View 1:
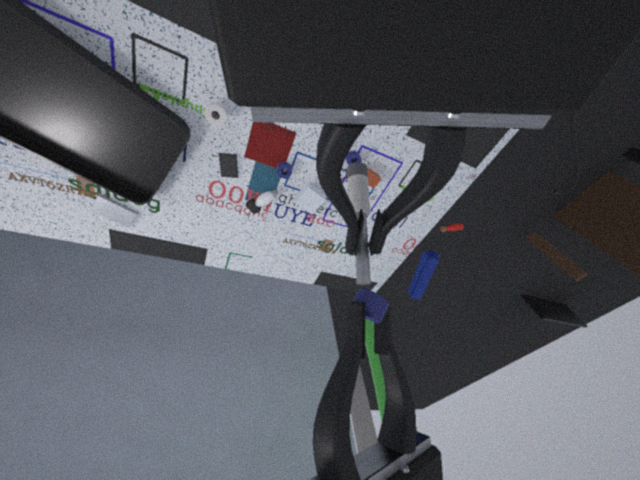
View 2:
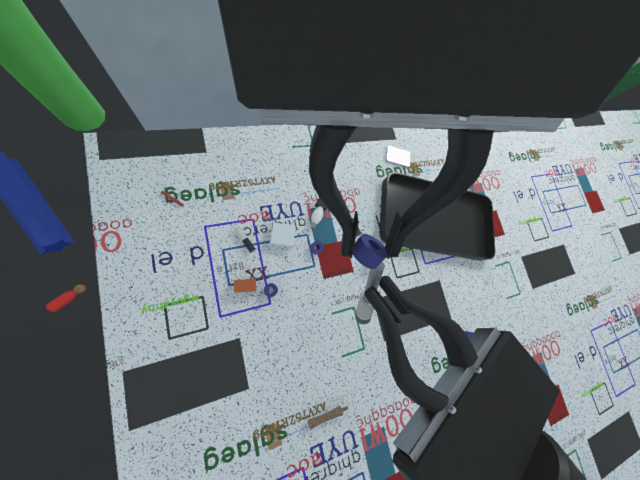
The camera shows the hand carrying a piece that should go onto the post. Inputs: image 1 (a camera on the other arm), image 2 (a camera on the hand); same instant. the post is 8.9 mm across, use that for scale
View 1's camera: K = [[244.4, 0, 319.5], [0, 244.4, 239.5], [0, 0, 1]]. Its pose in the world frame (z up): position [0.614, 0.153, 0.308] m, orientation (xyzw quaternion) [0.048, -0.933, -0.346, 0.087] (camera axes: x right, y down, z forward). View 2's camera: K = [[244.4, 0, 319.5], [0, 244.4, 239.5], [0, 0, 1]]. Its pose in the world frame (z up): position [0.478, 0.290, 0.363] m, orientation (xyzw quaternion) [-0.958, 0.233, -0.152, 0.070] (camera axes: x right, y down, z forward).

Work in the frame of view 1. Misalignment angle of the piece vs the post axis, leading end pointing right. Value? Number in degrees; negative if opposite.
29
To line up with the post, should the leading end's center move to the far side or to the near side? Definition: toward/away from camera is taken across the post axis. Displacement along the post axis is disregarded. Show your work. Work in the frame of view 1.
View 1: leading end at [373, 298], post at [363, 283]
View 2: leading end at [363, 257], post at [378, 265]
Let g be the gap along the axis, d the offset away from view 1's camera, and s the offset to the right in view 1
s ≈ 5.4 mm
In view 1 it looks 9.3 mm out along the axis: 0.99 g + 0.12 d = 9.3
In view 2 it looks -10.0 mm across the axis (right is positive): -0.97 d - 0.24 s = -10.0
Solving: g = 8.3 mm, d = 9.0 mm
So: Near side
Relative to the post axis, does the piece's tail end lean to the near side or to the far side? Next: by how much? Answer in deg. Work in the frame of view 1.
Near side, 20°
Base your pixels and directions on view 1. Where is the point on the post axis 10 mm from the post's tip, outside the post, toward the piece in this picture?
[364, 300]
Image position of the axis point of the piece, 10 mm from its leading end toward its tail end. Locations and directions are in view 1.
[366, 311]
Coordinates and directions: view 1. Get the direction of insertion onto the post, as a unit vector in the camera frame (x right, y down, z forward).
[-0.01, -0.95, 0.30]
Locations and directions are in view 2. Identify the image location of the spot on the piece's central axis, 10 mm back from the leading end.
[373, 246]
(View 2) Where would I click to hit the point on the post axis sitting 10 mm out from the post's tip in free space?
[380, 256]
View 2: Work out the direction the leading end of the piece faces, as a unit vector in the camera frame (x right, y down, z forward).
[-0.52, 0.71, 0.48]
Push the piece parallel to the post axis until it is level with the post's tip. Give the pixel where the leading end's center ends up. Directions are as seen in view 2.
[362, 264]
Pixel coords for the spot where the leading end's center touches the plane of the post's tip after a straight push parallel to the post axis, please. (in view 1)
[372, 285]
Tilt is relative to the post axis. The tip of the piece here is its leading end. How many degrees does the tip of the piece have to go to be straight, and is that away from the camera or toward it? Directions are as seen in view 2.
25°, away from the camera
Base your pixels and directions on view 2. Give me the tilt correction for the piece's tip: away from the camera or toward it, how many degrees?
Away from the camera, 25°
